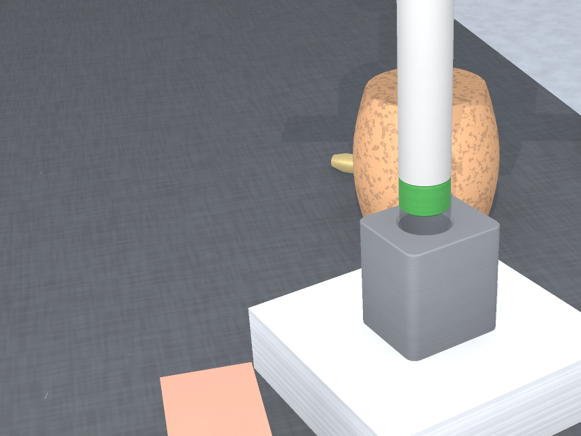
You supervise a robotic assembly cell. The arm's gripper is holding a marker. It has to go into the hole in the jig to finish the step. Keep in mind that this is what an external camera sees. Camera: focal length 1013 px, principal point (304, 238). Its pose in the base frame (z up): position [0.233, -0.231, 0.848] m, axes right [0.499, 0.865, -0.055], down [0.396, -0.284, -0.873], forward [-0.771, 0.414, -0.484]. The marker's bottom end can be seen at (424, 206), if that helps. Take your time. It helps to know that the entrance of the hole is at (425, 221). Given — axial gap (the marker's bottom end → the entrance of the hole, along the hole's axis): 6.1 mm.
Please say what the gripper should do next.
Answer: It's lined up and straight, so push it straight in.
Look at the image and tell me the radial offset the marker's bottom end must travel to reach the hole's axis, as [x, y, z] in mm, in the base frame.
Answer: [0.1, 0.2, 0.0]
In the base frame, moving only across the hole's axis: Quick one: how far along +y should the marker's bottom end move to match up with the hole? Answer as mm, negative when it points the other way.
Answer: 0.2
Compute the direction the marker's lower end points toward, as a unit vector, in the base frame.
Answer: [0.00, 0.00, -1.00]
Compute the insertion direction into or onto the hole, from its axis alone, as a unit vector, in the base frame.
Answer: [0.00, 0.00, -1.00]
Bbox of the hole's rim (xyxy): [398, 209, 451, 234]
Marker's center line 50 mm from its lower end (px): (425, 73)
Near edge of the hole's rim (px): (425, 234)
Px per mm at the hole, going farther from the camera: 1.3
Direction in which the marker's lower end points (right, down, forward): [0.05, 0.87, 0.48]
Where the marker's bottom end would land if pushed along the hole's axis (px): (424, 221)
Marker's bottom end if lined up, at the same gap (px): (425, 206)
